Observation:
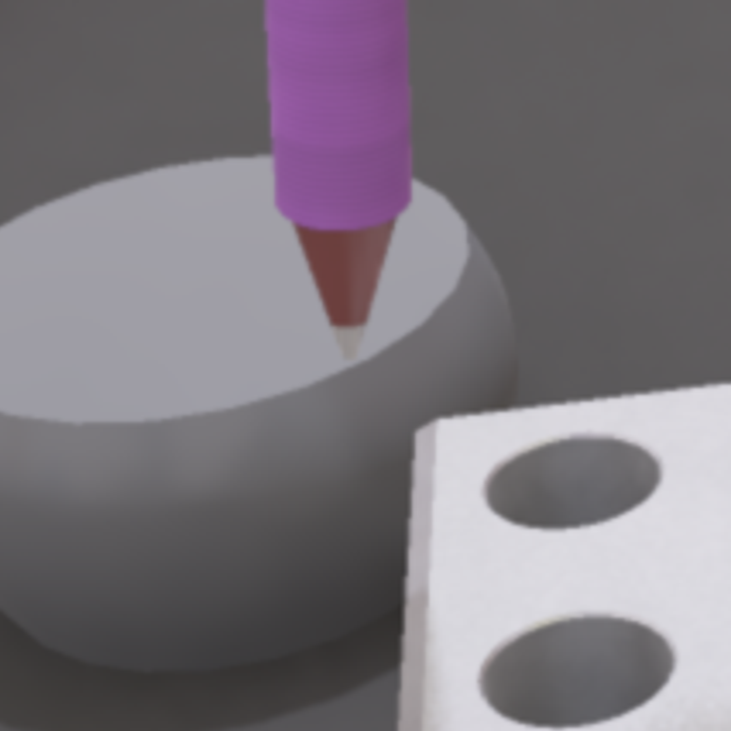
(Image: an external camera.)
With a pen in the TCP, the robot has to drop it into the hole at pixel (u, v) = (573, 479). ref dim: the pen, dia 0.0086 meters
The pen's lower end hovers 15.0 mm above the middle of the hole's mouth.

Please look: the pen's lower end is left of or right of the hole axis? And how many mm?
13 mm left
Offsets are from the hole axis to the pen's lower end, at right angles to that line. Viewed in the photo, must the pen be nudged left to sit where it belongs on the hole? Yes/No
No
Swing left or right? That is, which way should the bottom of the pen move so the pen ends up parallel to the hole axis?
Right
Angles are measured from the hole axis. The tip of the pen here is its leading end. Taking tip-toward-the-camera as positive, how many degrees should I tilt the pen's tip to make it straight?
2 degrees
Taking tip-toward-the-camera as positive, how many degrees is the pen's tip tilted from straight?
-2 degrees
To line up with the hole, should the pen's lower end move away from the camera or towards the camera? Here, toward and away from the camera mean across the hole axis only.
Away
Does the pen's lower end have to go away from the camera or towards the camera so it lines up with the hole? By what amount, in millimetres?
5 mm away
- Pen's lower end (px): [350, 357]
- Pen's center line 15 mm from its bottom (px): [342, 155]
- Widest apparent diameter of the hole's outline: 175 px
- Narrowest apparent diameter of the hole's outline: 90 px
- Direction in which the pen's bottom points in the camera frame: [-0.06, 0.91, 0.42]
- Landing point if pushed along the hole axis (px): [381, 549]
